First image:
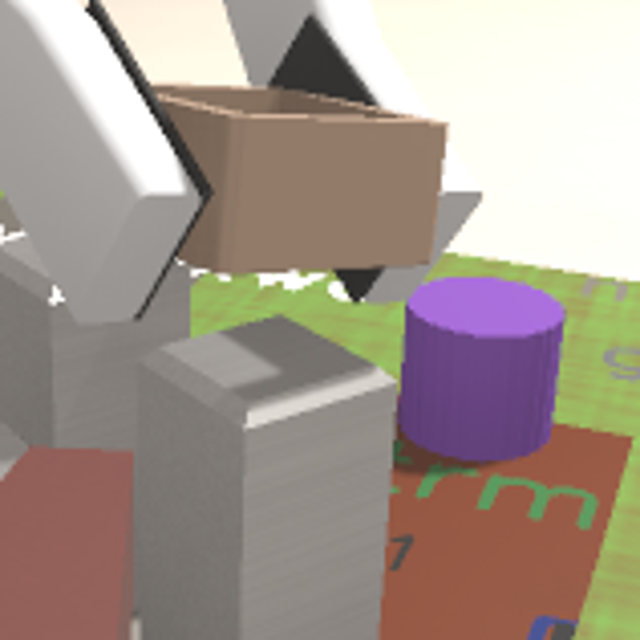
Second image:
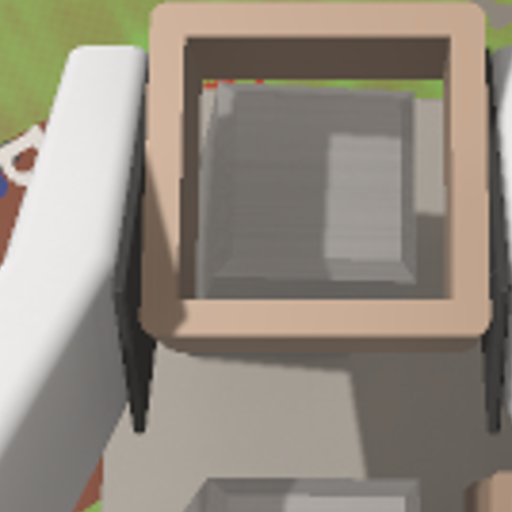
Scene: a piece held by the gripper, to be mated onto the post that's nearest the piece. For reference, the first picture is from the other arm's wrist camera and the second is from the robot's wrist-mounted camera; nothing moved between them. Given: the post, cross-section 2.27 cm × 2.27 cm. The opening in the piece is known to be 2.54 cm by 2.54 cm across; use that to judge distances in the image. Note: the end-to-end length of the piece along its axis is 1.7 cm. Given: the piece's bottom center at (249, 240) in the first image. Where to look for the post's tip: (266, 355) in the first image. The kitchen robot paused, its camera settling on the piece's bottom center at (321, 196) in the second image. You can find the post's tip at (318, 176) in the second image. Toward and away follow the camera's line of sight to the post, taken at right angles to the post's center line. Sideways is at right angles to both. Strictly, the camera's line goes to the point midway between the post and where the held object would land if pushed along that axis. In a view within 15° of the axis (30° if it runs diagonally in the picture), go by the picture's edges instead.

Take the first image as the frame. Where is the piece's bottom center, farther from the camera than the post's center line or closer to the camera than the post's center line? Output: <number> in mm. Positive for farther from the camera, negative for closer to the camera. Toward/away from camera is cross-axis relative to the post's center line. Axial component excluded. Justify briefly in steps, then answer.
The first image: bottom at (249, 240), post at (266, 355)
The second image: bottom at (321, 196), post at (318, 176)
Let g be the gap along the axis, d the offset away from the first image's camera, and s the offset to the right in the first image
s ≈ -2.4 mm
In the first image it looks 13.7 mm out along the axis: 0.91 g + 0.41 d = 13.7
In the second image it looks -1.8 mm out along the axis: 0.3 g - 0.93 d + 0.2 s = -1.8
Solving: g = 12.6 mm, d = 5.5 mm
So: 5.5

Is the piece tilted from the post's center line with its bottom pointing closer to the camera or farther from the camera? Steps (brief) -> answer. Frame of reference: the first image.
Bottom at (249, 240)
10 mm back along its center line: (257, 158)
If it were straight, that would be at (250, 160)
The difference has a component of 3.8 px farther from the camera
At about 2.4 px/mm, that's 3.8 / 2.4 = 1.6 mm
Its top leans asin(1.6 / 10) = 9° that way, so its bottom points closer to the camera
So: Closer

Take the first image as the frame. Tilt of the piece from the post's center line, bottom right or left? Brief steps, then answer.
Bottom at (249, 240)
10 mm back along its center line: (257, 158)
If it were straight, that would be at (250, 160)
The difference has a component of 6.8 px right
At about 8.43 px/mm, that's 6.8 / 8.43 = 0.8 mm
Its top leans asin(0.8 / 10) = 5° that way, so its bottom points left
So: Left

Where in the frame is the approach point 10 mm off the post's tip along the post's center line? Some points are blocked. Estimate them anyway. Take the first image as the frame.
(268, 277)

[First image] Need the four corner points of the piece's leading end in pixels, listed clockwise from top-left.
(67, 218), (272, 213), (436, 265), (219, 276)

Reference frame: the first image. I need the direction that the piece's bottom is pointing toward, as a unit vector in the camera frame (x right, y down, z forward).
[-0.09, 0.96, 0.28]

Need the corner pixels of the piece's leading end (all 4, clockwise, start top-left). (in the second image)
(171, 48), (474, 48), (479, 352), (161, 352)

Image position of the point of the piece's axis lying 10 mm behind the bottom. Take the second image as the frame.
(318, 178)

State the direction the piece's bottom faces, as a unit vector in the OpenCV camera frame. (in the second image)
[0.00, 0.25, 0.97]

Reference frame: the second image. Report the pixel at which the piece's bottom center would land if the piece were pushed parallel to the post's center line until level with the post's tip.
(306, 225)

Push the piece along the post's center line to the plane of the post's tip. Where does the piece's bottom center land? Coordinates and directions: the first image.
(247, 337)
